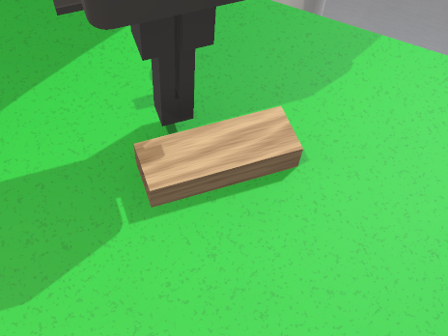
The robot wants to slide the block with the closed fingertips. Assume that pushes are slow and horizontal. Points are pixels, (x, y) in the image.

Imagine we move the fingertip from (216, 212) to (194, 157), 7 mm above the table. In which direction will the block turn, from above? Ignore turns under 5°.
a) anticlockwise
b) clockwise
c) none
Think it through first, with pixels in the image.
In the image, it goes mostly up.
The center of mass is at (217, 155).
The push's line passes left of the center of mass.
Pushing up, left of the center of mass, turns it clockwise.
Answer: b
